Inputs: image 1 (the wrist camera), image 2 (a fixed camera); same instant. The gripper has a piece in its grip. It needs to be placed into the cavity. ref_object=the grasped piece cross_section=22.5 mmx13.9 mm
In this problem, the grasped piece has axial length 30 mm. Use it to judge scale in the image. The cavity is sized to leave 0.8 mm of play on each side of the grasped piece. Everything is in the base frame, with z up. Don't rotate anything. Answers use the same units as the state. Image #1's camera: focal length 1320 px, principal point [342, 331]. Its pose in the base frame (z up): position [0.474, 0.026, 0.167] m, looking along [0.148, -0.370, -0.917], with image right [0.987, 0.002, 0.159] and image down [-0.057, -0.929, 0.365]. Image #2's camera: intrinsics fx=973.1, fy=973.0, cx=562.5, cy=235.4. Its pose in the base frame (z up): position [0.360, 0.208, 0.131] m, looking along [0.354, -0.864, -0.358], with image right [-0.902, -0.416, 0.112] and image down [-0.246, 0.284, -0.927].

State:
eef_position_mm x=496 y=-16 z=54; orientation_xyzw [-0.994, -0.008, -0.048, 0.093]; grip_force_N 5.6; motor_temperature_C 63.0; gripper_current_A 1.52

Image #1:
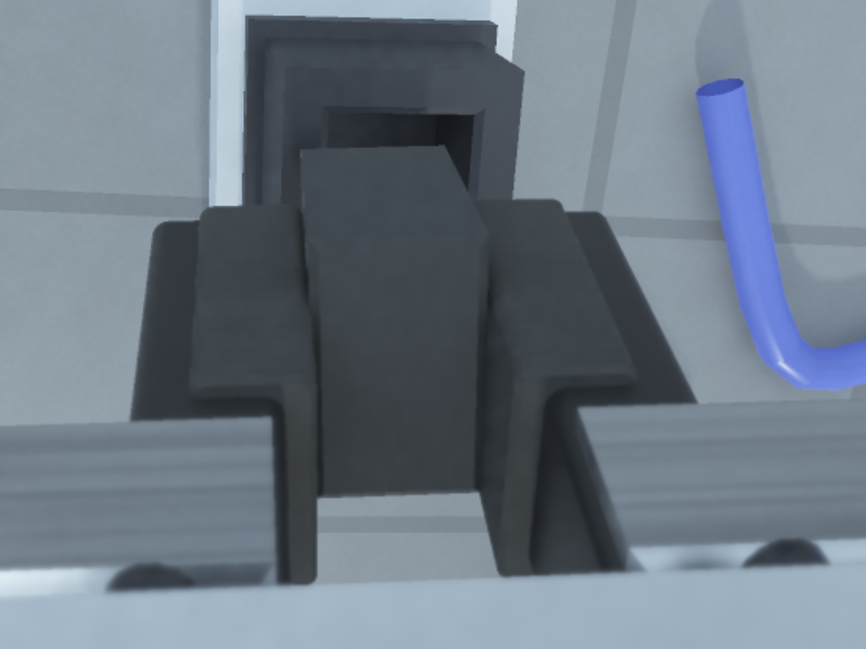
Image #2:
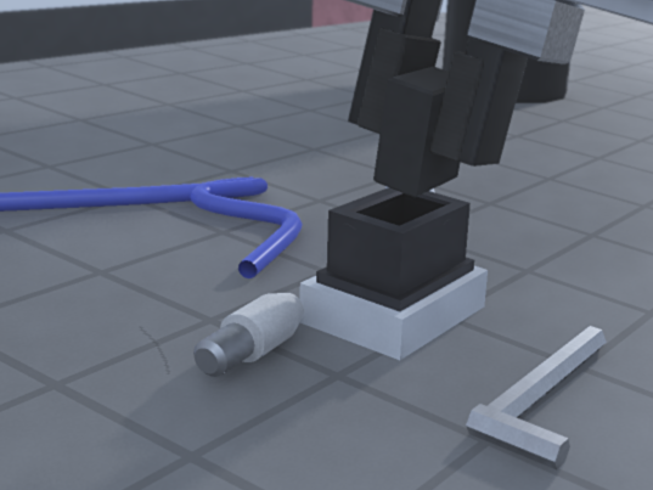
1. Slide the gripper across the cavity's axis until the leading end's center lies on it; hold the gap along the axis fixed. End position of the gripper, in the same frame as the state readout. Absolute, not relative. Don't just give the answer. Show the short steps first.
Now at x=496 y=-16 z=54
Move by x=4 y=0 z=0
x: 496 + 4 = 500
y: -16 + 0 = -16
z: 54 + 0 = 54
Answer: x=500 y=-16 z=54
